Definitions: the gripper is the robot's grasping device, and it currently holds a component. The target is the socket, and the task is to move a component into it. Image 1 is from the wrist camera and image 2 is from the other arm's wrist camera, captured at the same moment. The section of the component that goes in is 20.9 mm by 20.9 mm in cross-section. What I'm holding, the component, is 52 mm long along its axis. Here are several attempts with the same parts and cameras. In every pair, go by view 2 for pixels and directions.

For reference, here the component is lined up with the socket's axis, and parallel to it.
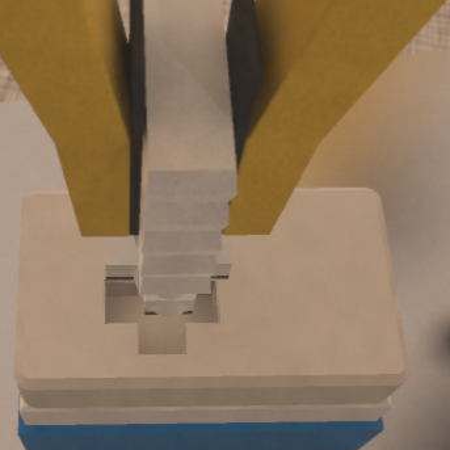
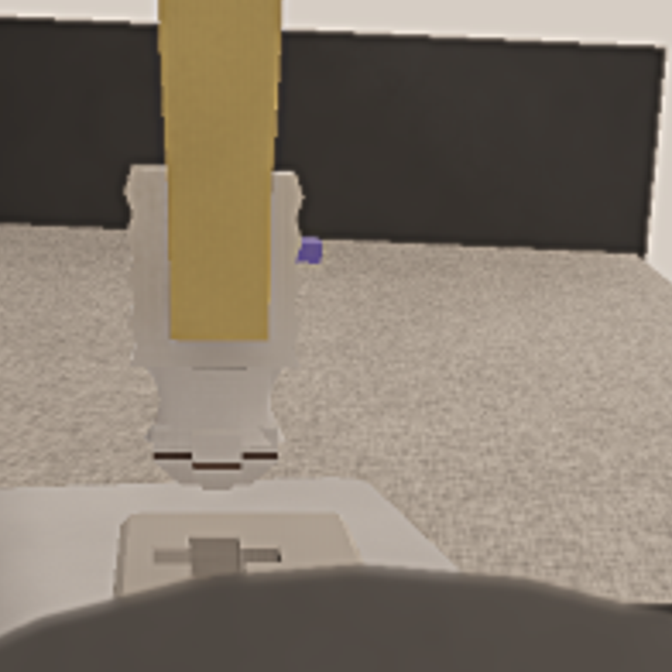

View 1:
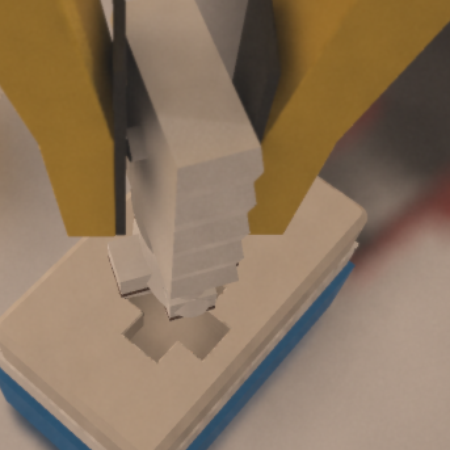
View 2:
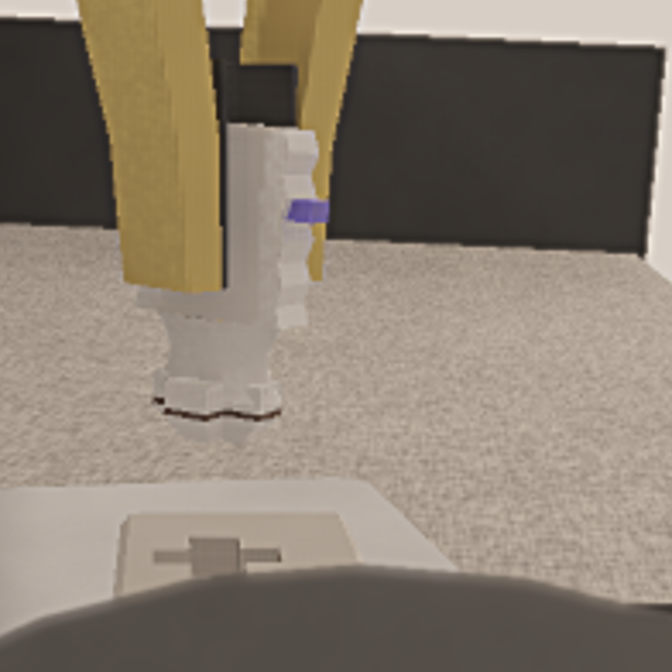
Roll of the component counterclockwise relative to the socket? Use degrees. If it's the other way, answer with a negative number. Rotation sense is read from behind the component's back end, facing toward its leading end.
-32
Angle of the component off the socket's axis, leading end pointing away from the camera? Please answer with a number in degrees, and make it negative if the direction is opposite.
0
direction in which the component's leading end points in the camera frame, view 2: [-0.09, 0.94, 0.33]

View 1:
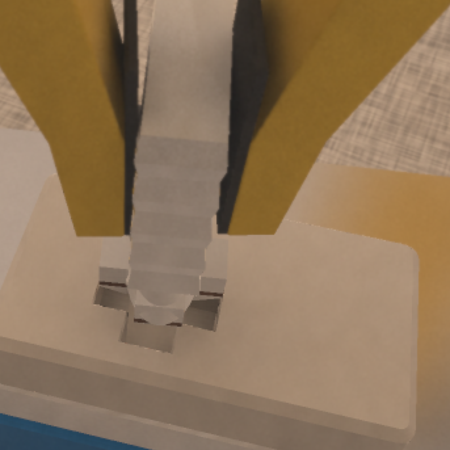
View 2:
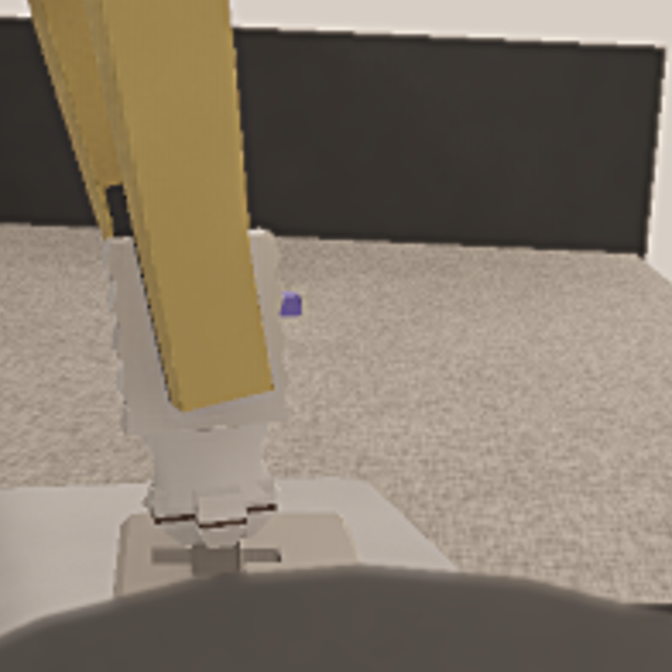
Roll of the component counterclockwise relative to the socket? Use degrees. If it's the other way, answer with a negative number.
+8
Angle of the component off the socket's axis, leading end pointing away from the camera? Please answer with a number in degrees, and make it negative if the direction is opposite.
0
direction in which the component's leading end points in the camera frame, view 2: [0.04, 0.94, 0.35]

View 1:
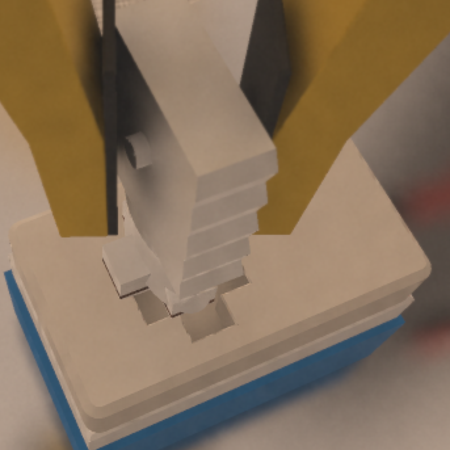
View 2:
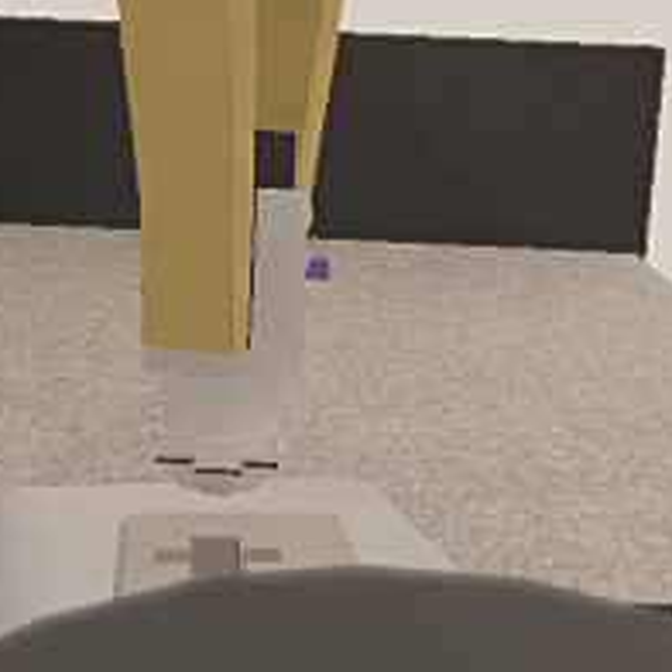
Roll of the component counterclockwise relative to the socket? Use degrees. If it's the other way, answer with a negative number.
-1
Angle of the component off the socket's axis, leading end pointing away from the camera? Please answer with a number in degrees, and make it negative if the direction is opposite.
-1
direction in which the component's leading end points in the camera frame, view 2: [-0.09, 0.94, 0.32]

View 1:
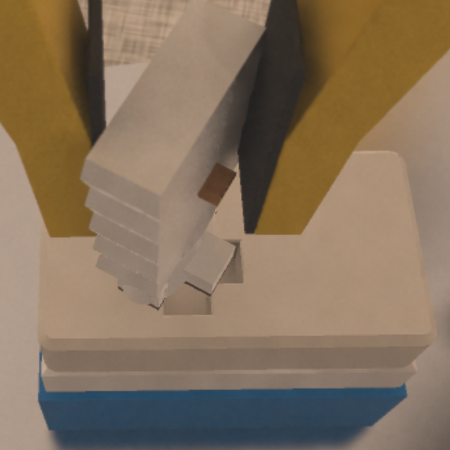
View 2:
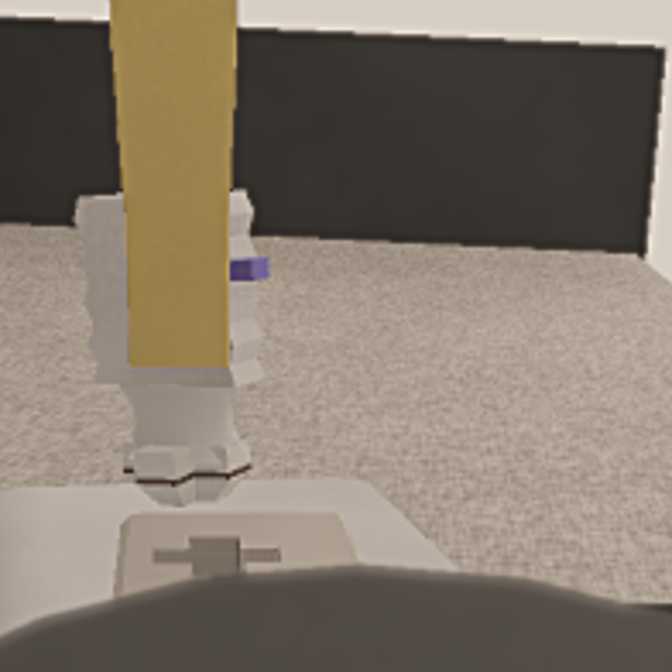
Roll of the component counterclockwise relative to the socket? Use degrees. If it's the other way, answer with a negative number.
-31
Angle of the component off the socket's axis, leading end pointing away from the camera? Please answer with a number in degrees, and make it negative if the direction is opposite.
-2
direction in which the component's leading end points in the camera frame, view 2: [0.04, 0.95, 0.32]

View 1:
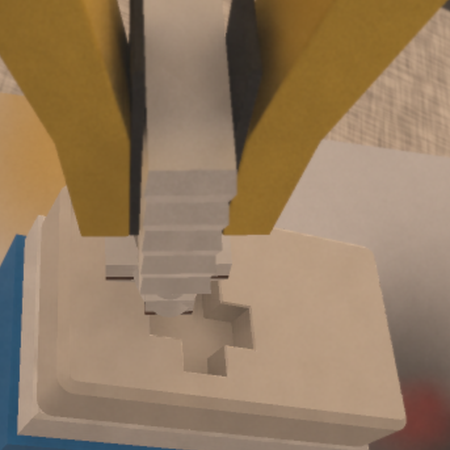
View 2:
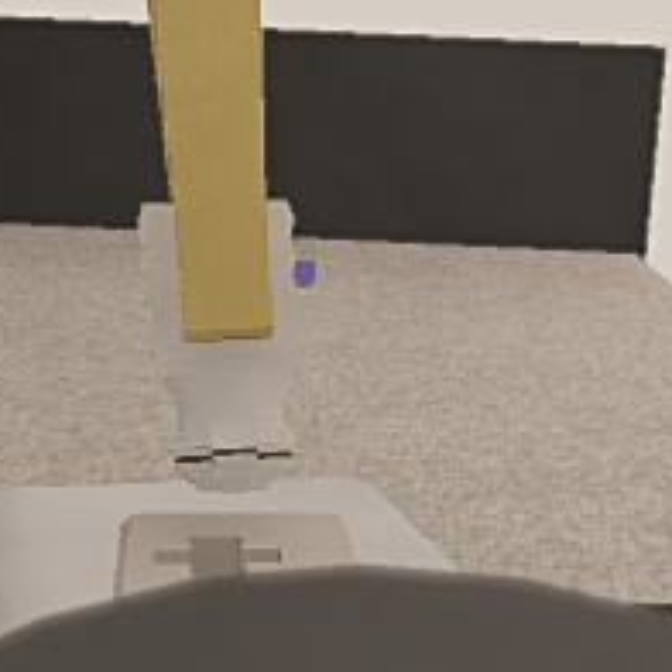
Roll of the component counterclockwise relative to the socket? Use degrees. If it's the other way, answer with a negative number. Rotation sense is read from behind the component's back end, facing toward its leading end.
0
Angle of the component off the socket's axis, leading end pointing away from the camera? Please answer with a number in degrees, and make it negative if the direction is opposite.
-22
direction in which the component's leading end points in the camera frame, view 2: [0.08, 1.00, -0.02]
